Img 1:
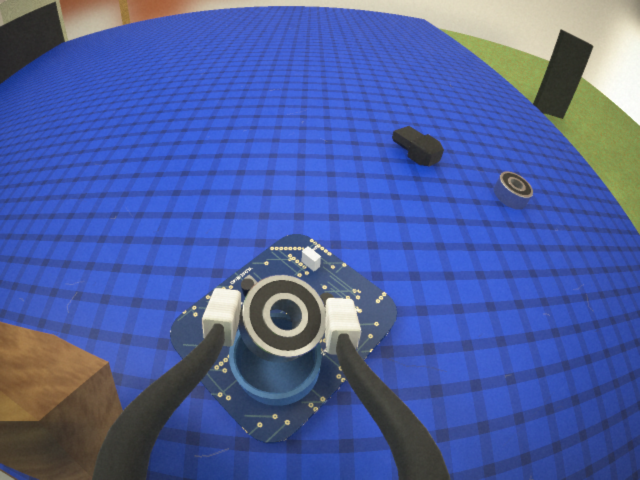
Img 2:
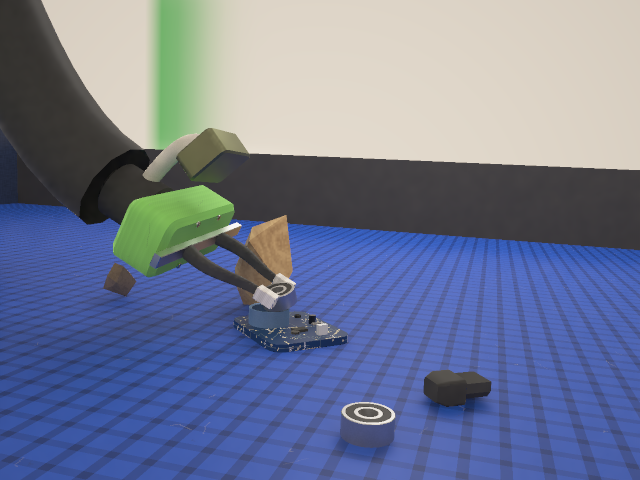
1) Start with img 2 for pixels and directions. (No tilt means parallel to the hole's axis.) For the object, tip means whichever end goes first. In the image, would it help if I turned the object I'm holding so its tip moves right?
No

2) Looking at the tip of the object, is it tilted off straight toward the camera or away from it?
Away

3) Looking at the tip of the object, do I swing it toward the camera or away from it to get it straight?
Toward

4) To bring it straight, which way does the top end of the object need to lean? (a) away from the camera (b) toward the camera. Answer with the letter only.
a

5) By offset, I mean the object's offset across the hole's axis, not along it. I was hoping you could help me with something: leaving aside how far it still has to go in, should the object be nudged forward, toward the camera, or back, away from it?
back

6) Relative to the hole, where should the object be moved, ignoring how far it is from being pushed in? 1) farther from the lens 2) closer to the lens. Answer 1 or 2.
1

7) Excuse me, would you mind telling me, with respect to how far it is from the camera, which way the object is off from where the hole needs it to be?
Too near the camera

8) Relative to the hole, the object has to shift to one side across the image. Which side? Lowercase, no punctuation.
left

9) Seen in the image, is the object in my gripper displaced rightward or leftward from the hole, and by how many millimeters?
Rightward, 8.5 mm
